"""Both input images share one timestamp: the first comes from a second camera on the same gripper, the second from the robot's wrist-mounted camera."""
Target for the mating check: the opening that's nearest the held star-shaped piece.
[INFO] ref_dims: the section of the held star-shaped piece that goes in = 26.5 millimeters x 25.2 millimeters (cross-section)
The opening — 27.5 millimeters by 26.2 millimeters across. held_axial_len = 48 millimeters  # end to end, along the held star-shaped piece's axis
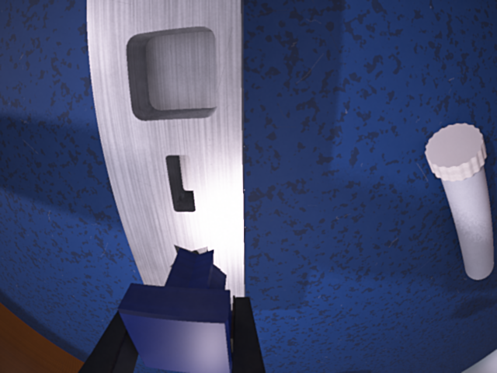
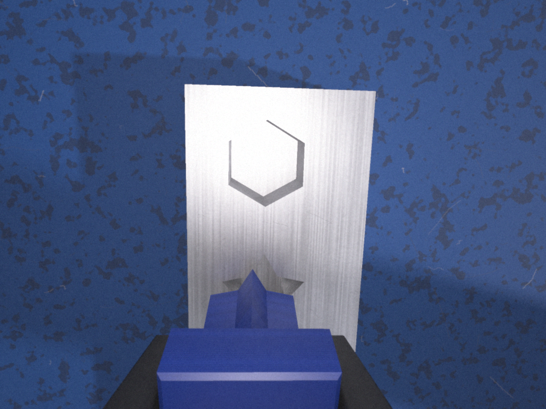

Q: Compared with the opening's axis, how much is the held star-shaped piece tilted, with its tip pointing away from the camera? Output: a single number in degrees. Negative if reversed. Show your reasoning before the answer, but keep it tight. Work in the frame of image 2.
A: Tip at [251, 306]
30 mm back along its center line: [250, 377]
If it were straight, that would be at [252, 362]
The difference has a component of 15.2 px further from the camera
At about 3.59 px/mm, that's 15.2 / 3.59 = 4.2 mm
Its back end leans asin(4.2 / 30) = 8° that way, so its tip points nearer to the camera
Answer: -8
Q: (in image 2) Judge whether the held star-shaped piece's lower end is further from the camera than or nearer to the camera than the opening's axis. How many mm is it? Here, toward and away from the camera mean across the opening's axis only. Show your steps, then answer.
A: Image 2: tip at [251, 306], opening at [263, 294]
Image 1: tip at [199, 267], opening at [193, 262]
Let g be the gap along the axis, d the offset away from image 2's camera, and s the offset to the right in image 2
s ≈ -3.9 mm
In image 2 it looks 3.7 mm out along the axis: 0.42 g + 0.91 d + 0.03 s = 3.7
In image 1 it looks 1.7 mm out along the axis: 0.73 g - 0.64 d + 0.24 s = 1.7
Solving: g = 5.2 mm, d = 1.8 mm
Answer: 1.8 mm further
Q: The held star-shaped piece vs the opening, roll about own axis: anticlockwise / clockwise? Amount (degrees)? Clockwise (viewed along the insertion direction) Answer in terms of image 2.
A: 0 degrees
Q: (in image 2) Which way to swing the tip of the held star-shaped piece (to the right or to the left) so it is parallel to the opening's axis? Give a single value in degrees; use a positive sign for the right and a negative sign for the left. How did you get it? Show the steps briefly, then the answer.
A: Tip at [251, 306]
30 mm back along its center line: [250, 377]
If it were straight, that would be at [252, 362]
The difference has a component of 2.5 px to the left
At about 4.04 px/mm, that's 2.5 / 4.04 = 0.6 mm
Its back end leans asin(0.6 / 30) = 1° that way, so its tip points to the right
Answer: -1
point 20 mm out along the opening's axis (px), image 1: [186, 293]
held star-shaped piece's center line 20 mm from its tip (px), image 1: [191, 296]
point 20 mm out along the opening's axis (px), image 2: [265, 324]
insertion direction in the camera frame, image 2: [-0.06, -0.20, 0.98]
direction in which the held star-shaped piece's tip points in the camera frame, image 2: [-0.04, -0.33, 0.94]
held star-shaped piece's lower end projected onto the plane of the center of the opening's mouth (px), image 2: [251, 299]
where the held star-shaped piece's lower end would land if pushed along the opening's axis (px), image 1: [200, 259]
